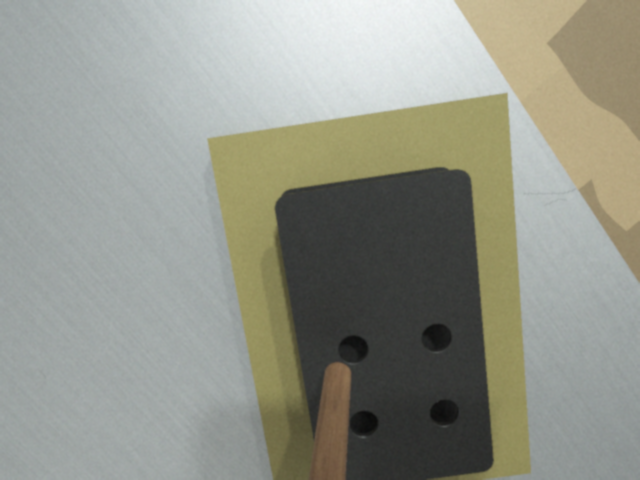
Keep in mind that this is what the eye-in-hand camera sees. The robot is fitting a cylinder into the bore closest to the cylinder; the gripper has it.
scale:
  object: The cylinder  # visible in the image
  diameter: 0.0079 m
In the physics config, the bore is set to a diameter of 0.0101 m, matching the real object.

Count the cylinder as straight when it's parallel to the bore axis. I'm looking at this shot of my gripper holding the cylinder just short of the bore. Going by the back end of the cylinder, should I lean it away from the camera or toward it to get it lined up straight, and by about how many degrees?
Toward the camera, 5°
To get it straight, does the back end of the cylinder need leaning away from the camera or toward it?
Toward the camera
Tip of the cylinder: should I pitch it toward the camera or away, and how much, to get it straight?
Away, 5°
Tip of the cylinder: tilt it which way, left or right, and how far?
7° to the left
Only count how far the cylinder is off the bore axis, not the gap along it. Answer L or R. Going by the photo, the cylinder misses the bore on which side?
L
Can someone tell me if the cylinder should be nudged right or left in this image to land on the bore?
It should be nudged right.
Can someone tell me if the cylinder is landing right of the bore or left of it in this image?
It's landing left of it.
